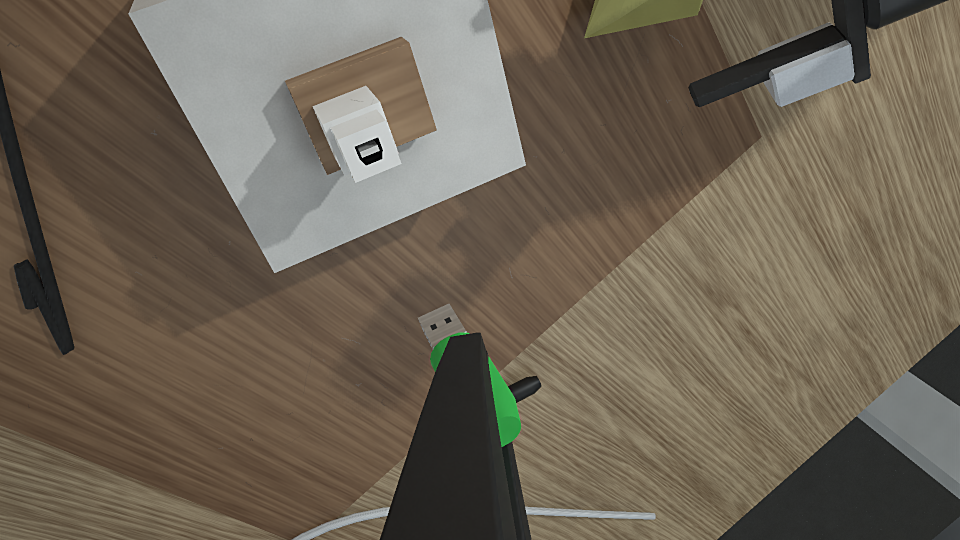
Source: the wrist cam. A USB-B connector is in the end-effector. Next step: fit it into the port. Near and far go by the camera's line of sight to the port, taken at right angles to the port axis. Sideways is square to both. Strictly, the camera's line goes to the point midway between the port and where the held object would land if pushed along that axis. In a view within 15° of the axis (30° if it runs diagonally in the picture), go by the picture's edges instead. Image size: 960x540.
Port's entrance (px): (370, 152)
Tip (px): (437, 321)
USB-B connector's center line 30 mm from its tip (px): (484, 405)
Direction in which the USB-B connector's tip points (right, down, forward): [-0.36, -0.49, 0.79]
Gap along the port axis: 86.9 mm
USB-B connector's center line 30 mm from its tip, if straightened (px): (485, 405)
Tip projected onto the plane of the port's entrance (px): (358, 181)

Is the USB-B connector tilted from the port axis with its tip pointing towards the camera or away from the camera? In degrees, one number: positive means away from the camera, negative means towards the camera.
0

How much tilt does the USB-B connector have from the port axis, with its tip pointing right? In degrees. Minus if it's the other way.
0

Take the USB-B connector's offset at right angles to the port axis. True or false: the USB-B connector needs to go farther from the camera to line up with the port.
False

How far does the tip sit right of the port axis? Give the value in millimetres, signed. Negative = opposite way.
-8.5
